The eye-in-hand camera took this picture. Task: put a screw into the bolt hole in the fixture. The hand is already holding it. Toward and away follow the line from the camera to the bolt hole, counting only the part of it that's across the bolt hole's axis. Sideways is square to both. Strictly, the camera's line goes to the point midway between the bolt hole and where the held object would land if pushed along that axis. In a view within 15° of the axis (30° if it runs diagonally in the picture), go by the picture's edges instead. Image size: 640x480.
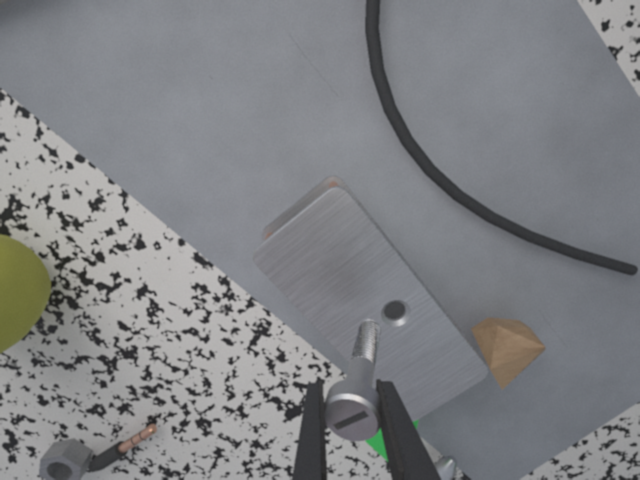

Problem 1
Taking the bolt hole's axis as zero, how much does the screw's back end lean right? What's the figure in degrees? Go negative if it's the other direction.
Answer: -15
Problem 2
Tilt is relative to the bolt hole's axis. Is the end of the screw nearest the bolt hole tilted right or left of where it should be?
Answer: right
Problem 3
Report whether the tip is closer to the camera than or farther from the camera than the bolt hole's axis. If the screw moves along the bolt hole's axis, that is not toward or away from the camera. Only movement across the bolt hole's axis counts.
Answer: Closer
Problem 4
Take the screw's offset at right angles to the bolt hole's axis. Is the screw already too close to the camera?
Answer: Yes
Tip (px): (370, 328)
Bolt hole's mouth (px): (395, 313)
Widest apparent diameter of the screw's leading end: 22 px
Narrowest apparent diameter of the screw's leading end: 18 px
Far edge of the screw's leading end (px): (373, 337)
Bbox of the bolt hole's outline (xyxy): [384, 303, 407, 323]
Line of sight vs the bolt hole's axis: 33°
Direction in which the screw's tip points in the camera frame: [0.24, -0.33, 0.91]
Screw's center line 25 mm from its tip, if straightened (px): (380, 364)
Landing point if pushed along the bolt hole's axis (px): (364, 307)
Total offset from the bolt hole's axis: 16.6 mm
